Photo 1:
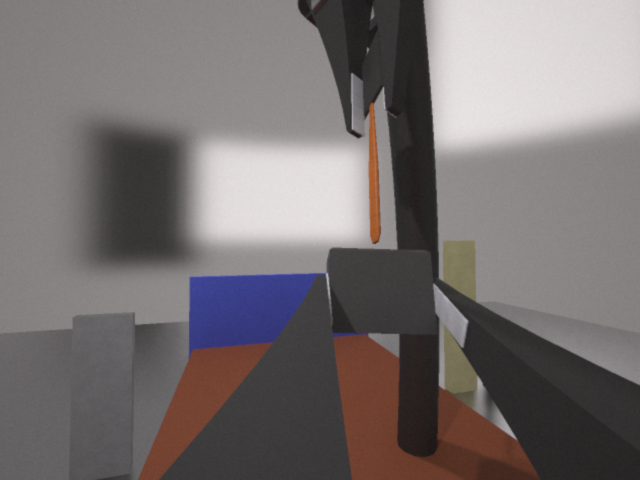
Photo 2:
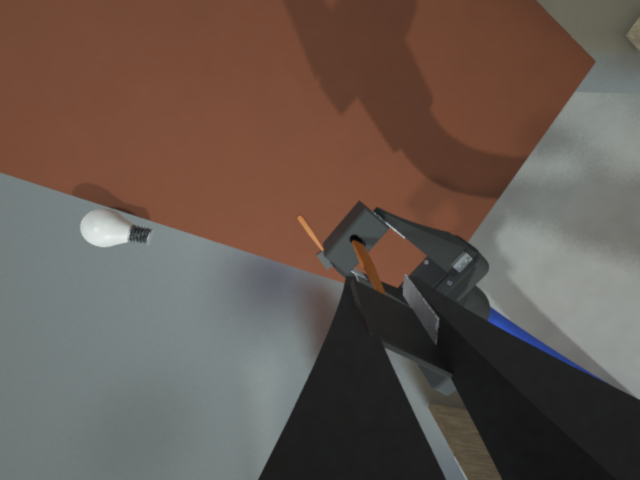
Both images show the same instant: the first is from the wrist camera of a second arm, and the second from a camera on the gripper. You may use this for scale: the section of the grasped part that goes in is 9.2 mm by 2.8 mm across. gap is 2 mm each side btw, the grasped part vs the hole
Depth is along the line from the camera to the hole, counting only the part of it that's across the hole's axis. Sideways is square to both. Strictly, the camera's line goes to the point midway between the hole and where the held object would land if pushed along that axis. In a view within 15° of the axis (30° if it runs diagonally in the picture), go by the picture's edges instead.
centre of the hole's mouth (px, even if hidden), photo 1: (376, 254)
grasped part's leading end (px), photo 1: (375, 242)
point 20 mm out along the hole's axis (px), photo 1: (375, 215)
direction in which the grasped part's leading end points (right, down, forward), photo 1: [-0.02, 0.95, -0.30]
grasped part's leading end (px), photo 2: (357, 243)
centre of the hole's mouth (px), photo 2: (357, 241)
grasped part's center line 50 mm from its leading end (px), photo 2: (369, 269)
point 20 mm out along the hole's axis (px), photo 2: (361, 250)
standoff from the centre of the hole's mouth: 6 mm
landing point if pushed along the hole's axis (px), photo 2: (356, 240)
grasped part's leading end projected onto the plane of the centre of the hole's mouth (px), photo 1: (376, 255)
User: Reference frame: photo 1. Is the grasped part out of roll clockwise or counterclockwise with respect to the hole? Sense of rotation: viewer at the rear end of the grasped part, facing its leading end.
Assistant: counterclockwise
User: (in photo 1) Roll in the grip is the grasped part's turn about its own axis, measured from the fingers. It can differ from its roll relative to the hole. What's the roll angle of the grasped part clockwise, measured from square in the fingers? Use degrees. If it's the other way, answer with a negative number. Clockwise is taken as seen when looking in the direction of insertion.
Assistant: 28
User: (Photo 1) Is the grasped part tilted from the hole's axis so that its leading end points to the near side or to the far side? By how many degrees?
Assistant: 0°
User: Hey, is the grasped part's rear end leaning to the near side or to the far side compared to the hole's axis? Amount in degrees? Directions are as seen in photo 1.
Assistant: 0°
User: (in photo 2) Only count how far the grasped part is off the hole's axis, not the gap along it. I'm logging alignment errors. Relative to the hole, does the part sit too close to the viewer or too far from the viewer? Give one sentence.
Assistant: It sits too close to the viewer.
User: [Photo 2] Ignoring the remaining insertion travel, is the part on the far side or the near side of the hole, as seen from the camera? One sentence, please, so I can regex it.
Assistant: It is on the near side.
